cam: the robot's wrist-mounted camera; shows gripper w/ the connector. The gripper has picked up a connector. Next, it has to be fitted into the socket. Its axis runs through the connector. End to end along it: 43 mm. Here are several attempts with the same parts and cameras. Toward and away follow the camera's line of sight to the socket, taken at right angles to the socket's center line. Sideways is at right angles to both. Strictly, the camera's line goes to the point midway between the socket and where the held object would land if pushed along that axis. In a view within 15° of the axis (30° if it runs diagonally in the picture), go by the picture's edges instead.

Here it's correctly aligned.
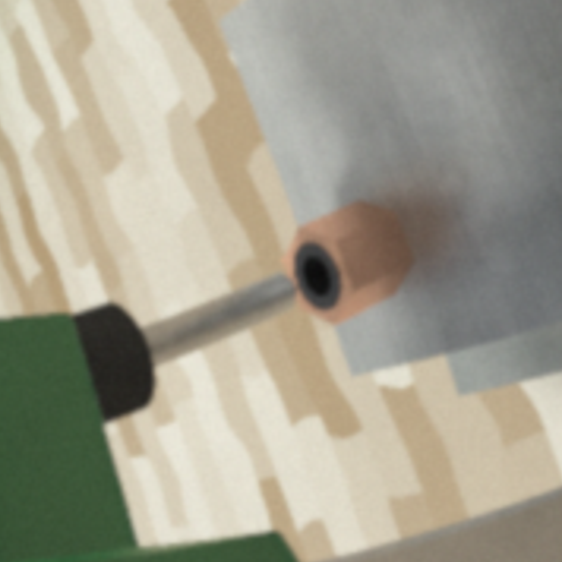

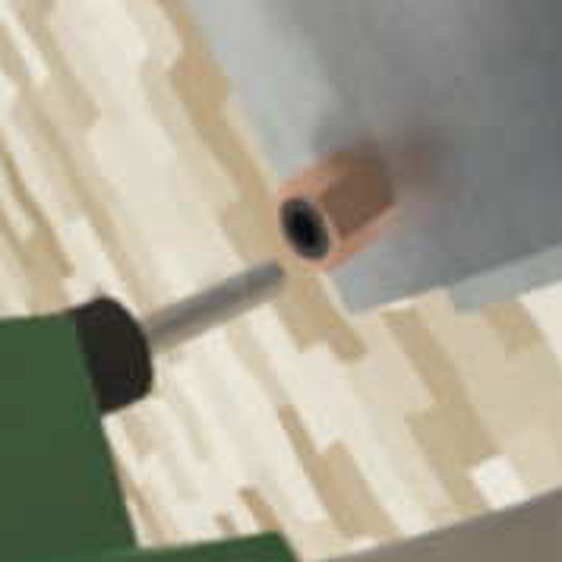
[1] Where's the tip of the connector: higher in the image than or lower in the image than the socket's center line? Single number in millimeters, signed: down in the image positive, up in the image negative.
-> 2.5
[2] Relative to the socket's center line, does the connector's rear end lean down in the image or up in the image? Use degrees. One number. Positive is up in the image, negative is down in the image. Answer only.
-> 5
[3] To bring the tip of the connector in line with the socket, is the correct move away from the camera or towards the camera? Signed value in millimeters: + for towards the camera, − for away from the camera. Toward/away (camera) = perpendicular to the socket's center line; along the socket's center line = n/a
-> -1.3
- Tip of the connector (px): (276, 275)
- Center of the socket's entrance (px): (303, 229)
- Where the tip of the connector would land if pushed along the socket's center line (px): (322, 245)

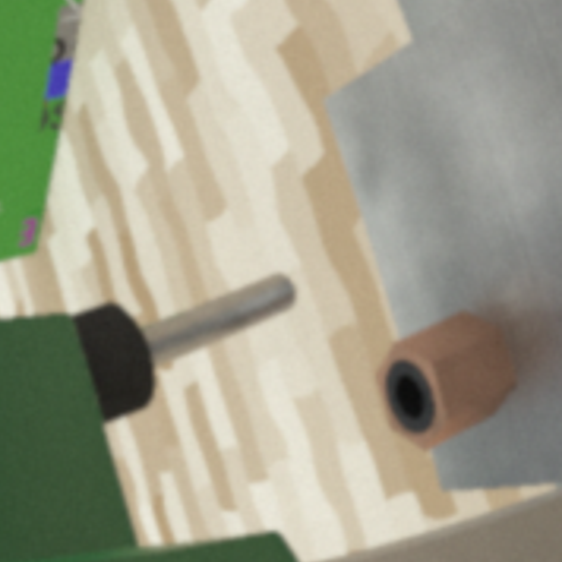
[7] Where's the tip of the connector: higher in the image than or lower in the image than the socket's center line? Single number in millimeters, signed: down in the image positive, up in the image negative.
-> -14.1
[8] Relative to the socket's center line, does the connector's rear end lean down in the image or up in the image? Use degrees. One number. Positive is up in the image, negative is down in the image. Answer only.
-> -4
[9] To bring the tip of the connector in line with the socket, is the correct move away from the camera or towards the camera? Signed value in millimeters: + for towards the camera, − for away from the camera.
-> 8.9
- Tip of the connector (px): (287, 289)
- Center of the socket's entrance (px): (409, 396)
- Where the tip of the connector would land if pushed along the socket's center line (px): (315, 279)

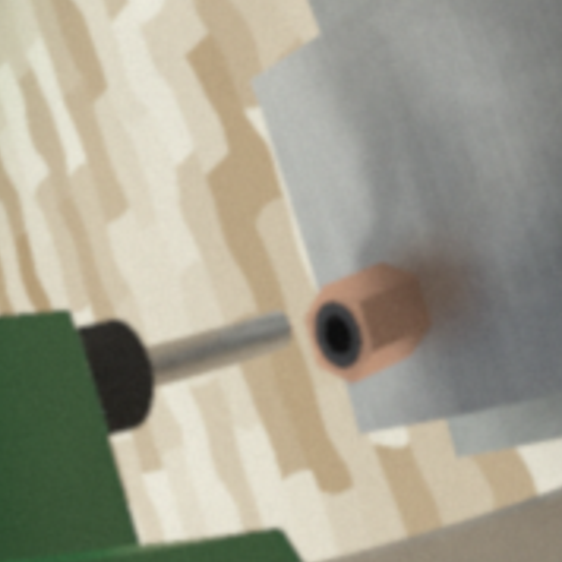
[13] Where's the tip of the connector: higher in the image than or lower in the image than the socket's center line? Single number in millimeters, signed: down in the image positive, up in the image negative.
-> -2.7
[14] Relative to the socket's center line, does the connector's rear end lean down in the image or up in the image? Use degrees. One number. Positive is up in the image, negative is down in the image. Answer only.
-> 3
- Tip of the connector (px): (283, 328)
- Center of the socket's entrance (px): (337, 334)
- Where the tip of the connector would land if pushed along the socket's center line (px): (333, 308)

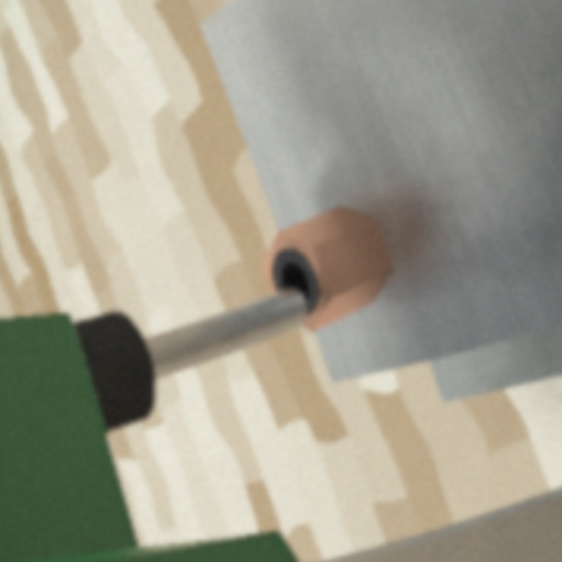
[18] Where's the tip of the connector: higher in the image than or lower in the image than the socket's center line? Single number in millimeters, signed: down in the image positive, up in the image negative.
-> 2.3
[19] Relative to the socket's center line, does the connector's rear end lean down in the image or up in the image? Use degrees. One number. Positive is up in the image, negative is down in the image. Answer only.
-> 3
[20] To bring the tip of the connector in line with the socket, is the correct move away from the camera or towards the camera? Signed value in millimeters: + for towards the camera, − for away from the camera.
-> -1.6
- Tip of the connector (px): (299, 306)
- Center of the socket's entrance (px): (295, 282)
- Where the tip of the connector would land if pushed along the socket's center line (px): (312, 300)

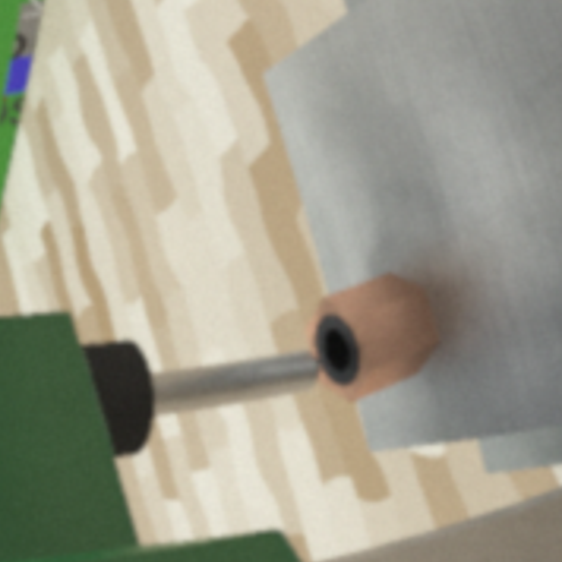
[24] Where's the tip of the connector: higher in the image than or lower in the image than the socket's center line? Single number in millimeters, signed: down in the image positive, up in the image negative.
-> 0.9
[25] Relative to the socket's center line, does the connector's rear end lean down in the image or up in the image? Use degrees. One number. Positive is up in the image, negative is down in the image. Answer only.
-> 9
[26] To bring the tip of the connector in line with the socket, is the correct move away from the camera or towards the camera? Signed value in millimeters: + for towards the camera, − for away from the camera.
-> 1.3
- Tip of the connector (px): (311, 369)
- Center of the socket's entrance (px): (337, 350)
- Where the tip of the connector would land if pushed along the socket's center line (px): (332, 361)

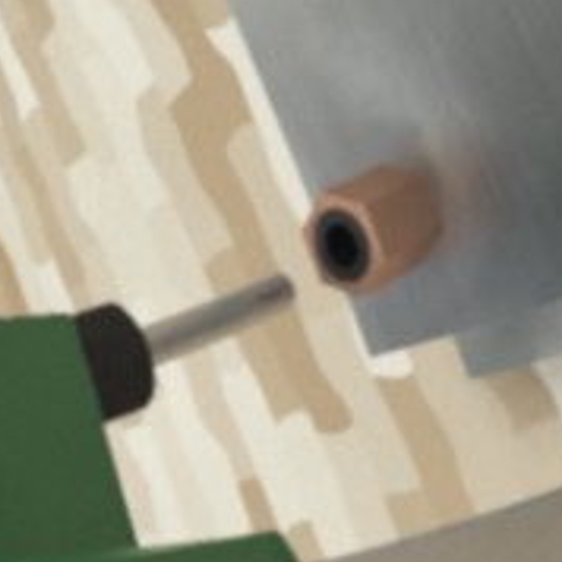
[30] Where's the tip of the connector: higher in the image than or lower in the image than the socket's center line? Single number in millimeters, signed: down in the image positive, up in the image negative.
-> 1.5
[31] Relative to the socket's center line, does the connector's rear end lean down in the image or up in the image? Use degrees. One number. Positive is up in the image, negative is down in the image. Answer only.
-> 2
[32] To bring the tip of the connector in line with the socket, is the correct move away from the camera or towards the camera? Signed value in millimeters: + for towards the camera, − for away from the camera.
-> 9.3
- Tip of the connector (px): (287, 289)
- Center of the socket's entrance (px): (341, 245)
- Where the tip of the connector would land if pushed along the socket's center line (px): (289, 288)
